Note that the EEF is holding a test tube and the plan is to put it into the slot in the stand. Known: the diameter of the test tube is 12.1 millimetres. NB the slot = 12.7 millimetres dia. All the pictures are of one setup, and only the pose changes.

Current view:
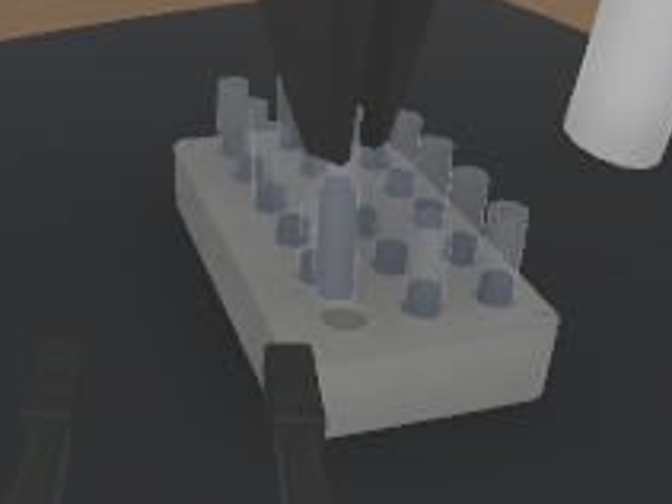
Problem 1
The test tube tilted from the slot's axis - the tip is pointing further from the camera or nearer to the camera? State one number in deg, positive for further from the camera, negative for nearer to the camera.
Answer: -13
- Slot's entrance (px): [344, 317]
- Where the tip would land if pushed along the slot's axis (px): [332, 327]
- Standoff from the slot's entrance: 9.9 mm

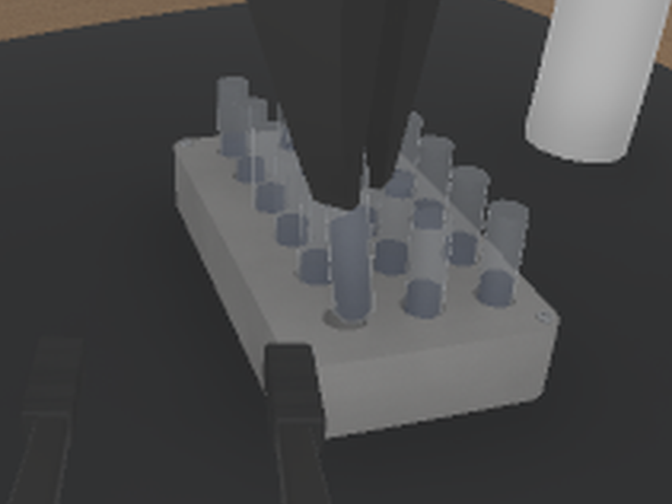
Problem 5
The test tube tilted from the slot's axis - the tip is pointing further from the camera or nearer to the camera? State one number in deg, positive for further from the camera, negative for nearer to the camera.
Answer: 7
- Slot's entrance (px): [344, 317]
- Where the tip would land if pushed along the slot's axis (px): [353, 315]
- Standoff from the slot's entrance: 1.1 mm

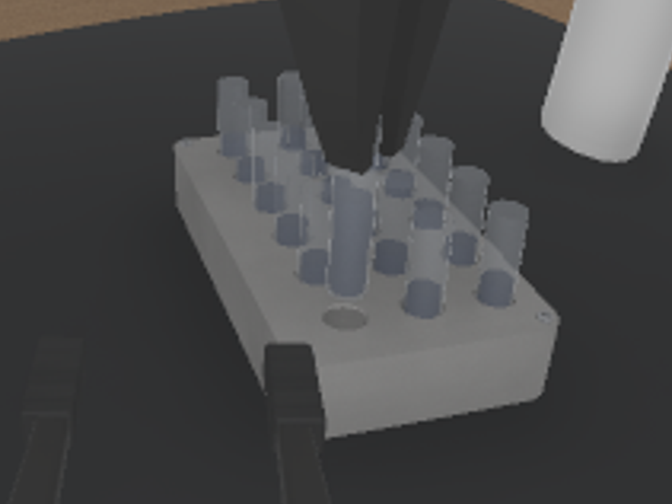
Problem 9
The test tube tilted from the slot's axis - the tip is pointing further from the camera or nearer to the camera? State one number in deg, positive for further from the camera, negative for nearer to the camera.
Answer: 0
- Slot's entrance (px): [344, 317]
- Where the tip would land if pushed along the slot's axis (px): [344, 317]
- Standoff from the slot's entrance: 8.9 mm

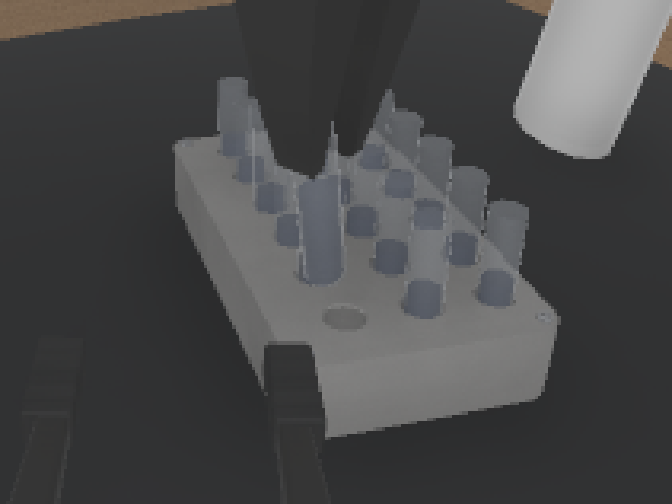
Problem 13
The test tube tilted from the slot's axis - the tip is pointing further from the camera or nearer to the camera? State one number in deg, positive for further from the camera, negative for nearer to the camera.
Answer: 13
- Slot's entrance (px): [344, 317]
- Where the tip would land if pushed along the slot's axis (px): [323, 312]
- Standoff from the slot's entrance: 13.3 mm

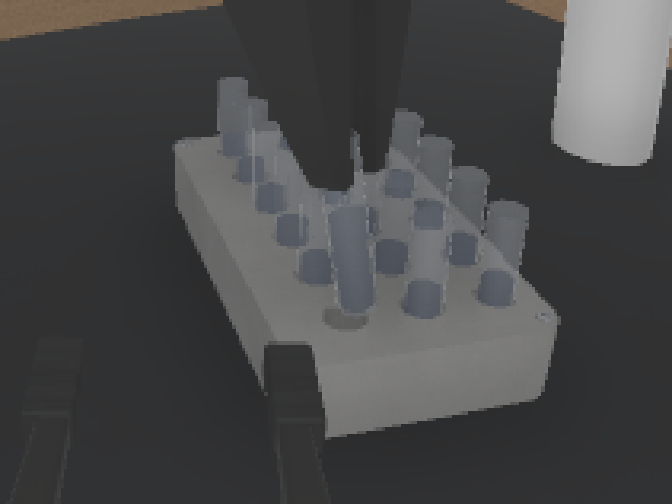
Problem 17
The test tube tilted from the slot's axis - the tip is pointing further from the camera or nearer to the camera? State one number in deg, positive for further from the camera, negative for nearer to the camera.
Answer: 0
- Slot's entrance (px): [344, 317]
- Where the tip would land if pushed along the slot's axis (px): [357, 309]
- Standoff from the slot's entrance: 1.1 mm
